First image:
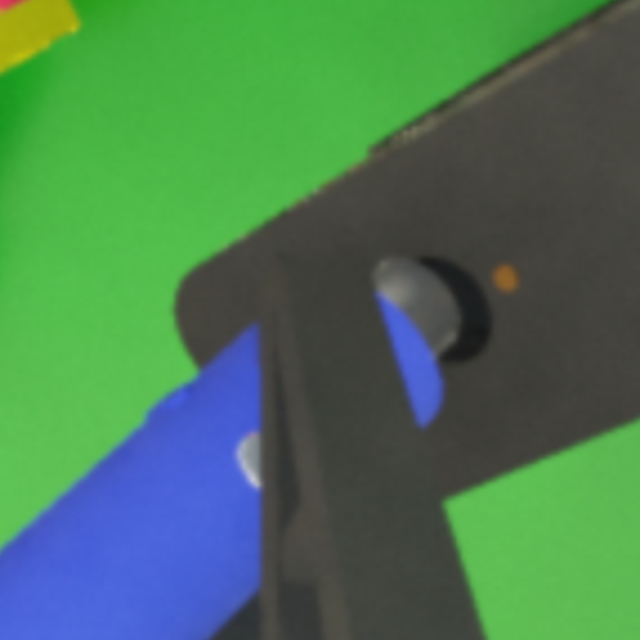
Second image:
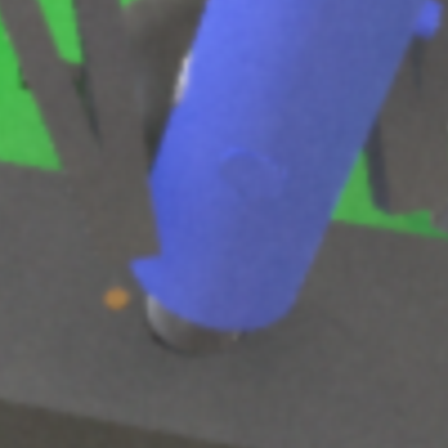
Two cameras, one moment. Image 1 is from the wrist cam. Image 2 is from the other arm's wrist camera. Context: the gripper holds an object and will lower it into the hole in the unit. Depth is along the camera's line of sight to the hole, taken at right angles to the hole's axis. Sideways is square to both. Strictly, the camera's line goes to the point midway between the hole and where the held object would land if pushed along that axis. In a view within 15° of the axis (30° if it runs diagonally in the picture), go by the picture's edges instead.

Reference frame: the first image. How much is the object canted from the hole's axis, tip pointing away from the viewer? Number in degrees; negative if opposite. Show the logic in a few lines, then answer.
Tip at (420, 299)
30 mm back along its center line: (169, 533)
If it were straight, that would be at (201, 463)
The difference has a component of 83.3 px away from the viewer
At about 9.43 px/mm, that's 83.3 / 9.43 = 8.8 mm
Its back end leans asin(8.8 / 30) = 17° that way, so its tip points toward the viewer
=> -17
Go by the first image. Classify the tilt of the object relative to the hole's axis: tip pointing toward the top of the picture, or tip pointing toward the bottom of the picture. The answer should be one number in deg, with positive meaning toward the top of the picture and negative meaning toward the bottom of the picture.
5
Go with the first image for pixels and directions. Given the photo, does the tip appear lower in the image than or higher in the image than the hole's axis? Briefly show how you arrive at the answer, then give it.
Tip at (420, 299), hole at (441, 310)
Gap along the axis ≈ 1.4 mm
Pushed straight in, it lands at (429, 292)
Its miss has a component of 21.5 px toward the top of the picture
Scale that way ≈ 12.48 px/mm
Offset = 21.5 / 12.48 = 1.7 mm
=> Higher
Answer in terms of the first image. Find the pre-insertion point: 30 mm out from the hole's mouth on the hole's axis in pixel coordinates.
(226, 474)
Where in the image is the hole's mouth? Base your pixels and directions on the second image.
(197, 316)
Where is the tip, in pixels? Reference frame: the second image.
(193, 320)
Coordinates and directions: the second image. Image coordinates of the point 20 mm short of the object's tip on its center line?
(259, 149)
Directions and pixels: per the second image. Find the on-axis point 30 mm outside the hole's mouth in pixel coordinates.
(180, 49)
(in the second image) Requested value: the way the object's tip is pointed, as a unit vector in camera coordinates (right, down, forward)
[-0.29, 0.62, 0.73]
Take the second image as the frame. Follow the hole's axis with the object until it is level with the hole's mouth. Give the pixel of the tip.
(193, 330)
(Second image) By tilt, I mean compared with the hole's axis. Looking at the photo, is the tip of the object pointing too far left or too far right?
It's pointing too far left.
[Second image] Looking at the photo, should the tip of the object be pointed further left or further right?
It should be pointed further right.
